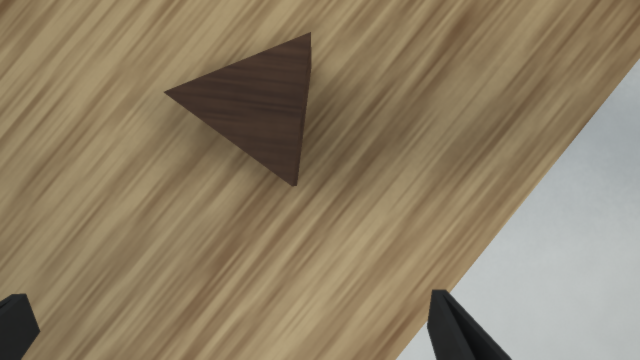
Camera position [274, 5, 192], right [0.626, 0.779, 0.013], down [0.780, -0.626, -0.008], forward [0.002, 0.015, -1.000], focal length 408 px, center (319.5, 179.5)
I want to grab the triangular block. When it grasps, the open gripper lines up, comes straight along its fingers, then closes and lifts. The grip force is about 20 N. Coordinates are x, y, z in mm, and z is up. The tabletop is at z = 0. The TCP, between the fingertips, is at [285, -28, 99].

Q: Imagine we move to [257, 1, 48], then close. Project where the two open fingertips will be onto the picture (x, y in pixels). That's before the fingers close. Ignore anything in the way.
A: [146, 151] and [401, 150]

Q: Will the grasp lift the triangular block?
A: No.
